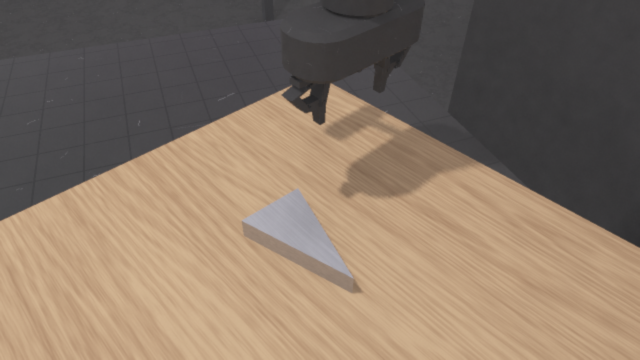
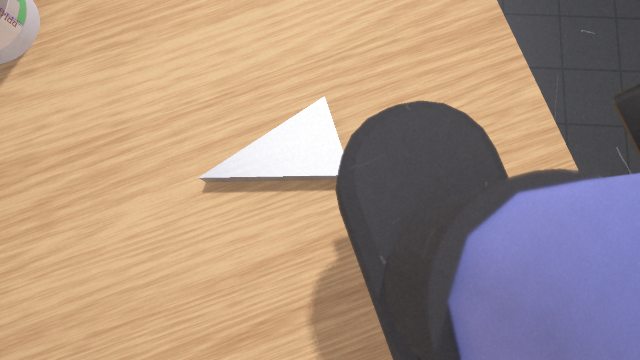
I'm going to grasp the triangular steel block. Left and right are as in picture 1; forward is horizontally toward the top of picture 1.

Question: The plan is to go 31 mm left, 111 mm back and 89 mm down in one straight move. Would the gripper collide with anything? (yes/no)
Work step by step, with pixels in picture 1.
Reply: Path of the gripper's tip: (350, 105) to (314, 267)
Height above the table: 75 mm to -14 mm
After 92 mm, a finger hits the triangular steel block at (295, 232).
Answer: yes
